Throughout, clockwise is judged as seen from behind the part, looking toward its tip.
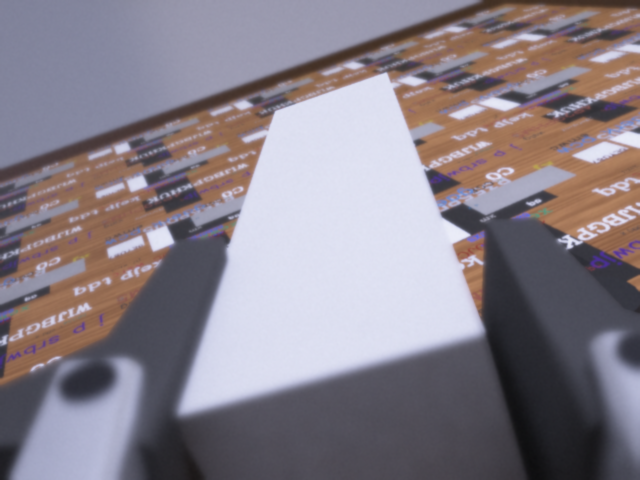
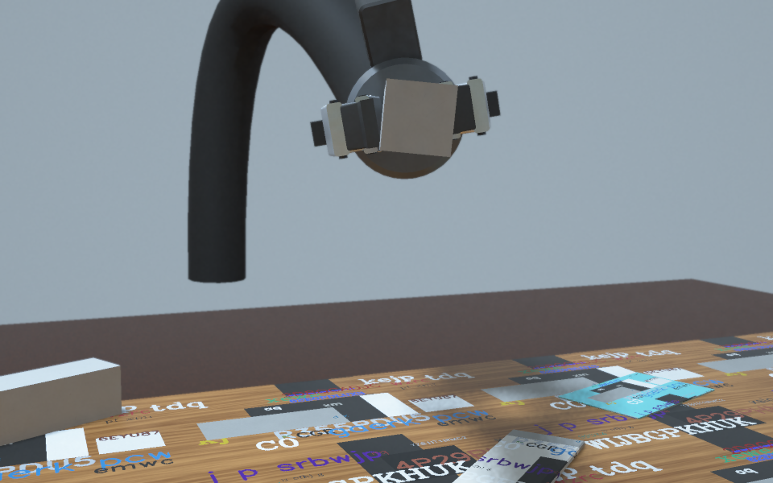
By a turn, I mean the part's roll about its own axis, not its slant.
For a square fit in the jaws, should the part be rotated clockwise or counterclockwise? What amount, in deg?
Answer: 15 degrees clockwise
